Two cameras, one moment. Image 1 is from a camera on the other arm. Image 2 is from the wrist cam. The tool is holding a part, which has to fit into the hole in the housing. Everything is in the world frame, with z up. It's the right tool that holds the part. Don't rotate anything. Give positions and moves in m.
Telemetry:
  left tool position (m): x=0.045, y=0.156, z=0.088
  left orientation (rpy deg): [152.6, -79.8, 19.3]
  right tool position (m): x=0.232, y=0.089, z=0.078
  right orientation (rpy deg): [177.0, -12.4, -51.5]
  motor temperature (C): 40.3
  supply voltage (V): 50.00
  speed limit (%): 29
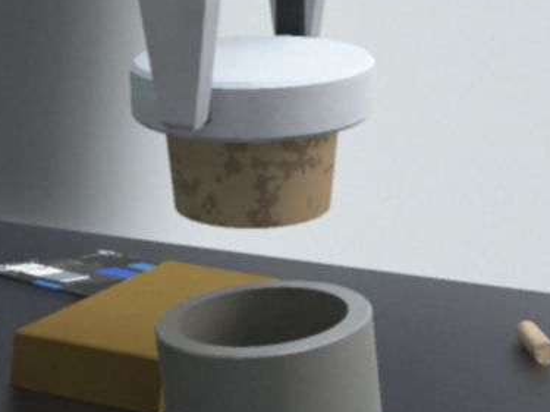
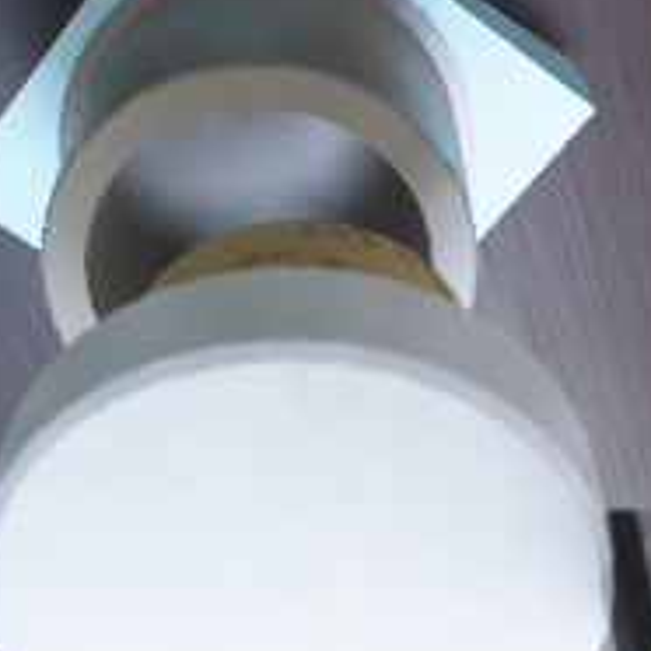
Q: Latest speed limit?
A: 29%
